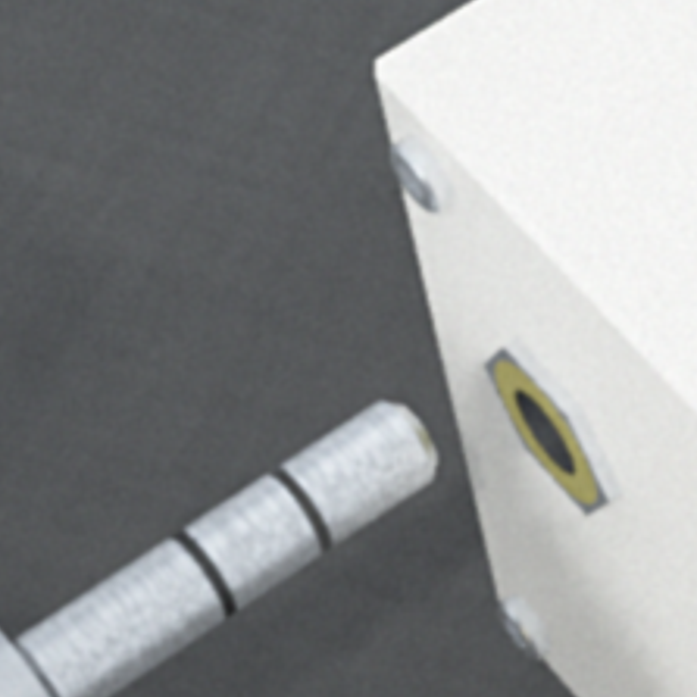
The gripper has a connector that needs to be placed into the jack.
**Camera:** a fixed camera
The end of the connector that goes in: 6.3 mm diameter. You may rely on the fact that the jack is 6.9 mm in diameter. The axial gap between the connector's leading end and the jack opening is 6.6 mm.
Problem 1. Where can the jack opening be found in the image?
(545, 432)
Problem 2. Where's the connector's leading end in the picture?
(416, 433)
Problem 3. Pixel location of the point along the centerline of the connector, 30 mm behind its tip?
(29, 690)
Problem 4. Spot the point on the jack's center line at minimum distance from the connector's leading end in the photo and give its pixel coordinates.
(464, 486)
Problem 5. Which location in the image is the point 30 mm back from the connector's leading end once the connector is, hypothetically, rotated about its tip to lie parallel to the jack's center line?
(26, 689)
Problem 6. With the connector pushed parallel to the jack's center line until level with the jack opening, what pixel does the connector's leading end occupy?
(497, 380)
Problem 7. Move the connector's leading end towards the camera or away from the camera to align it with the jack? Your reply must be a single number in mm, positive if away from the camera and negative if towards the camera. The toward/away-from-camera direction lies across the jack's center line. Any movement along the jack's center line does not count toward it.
-3.0
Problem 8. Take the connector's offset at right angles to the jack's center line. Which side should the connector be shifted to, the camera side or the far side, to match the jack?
The camera side, 3.0 mm.
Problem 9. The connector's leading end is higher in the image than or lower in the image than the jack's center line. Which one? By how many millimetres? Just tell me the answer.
Higher, 4.7 mm
